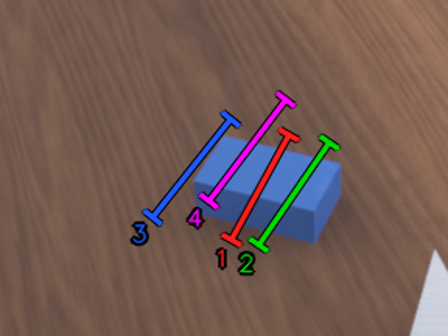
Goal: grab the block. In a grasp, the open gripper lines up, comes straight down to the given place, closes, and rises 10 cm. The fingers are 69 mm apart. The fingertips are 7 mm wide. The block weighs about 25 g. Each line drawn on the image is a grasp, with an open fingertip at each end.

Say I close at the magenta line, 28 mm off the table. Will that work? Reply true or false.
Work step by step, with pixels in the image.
Open fingertips: [208, 201] and [285, 99]
Way in: clear.
Between the pads: nothing. They close 10 mm short of it.
Answer: false
